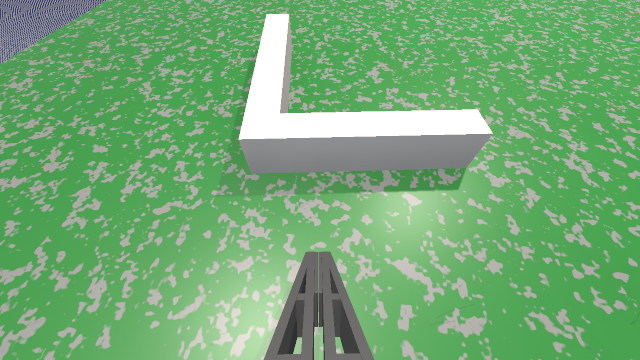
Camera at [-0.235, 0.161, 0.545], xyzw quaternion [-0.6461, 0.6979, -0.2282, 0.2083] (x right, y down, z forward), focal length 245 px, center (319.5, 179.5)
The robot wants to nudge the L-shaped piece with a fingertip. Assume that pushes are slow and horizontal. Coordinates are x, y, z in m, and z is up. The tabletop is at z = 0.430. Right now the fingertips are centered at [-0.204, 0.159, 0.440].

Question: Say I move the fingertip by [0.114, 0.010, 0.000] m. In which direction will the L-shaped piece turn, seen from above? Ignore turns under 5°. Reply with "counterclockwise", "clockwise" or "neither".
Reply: clockwise
